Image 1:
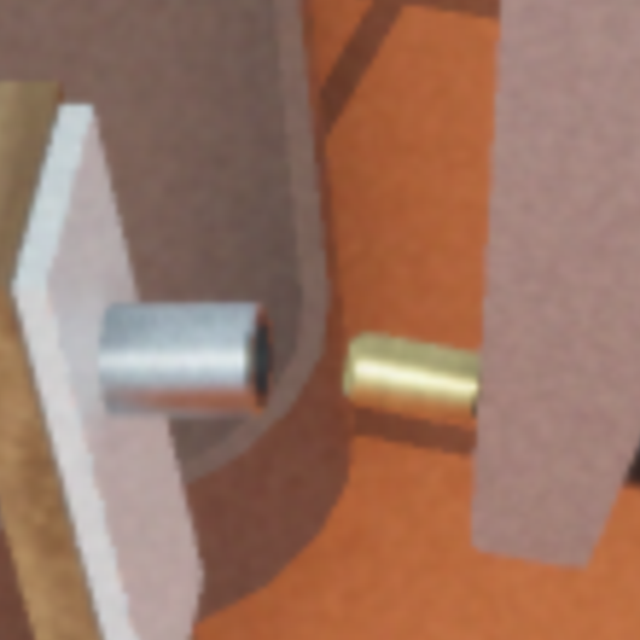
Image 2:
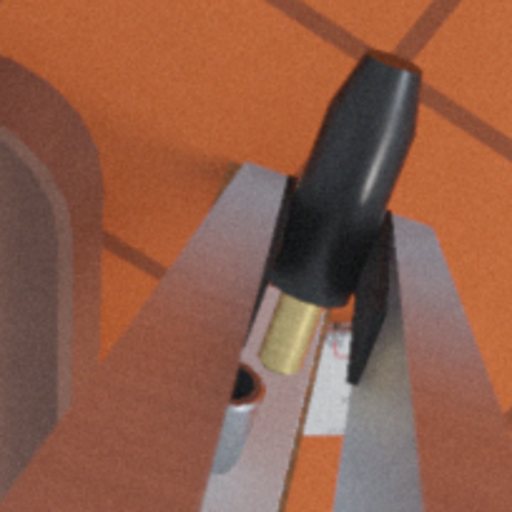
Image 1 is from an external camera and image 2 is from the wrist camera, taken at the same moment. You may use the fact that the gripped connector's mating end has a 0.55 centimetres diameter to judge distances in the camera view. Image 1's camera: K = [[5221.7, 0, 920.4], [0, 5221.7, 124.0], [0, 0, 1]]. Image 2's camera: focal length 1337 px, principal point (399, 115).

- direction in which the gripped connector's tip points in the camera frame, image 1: [-0.98, -0.19, -0.10]
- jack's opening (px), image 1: (261, 358)
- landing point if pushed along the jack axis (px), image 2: (258, 412)
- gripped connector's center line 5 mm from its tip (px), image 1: (409, 375)
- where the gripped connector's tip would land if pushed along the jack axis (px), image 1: (246, 364)
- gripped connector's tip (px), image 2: (277, 366)
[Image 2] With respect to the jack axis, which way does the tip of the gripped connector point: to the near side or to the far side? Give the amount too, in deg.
near side, 16°
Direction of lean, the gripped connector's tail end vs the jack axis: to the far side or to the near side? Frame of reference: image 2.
far side
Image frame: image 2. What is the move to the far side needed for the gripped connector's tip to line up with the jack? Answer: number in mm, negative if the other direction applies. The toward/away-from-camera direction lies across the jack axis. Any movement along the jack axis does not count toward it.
3.4
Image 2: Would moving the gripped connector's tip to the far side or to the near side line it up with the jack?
far side
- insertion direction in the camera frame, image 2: [-0.33, 0.80, 0.49]
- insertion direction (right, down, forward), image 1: [-1.00, 0.01, 0.09]
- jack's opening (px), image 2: (231, 381)
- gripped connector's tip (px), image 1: (346, 363)
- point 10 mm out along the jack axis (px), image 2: (254, 322)
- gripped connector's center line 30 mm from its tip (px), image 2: (364, 139)
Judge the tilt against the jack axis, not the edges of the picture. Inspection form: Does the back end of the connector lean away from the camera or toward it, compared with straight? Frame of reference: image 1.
The back end leans 11° away from the camera.
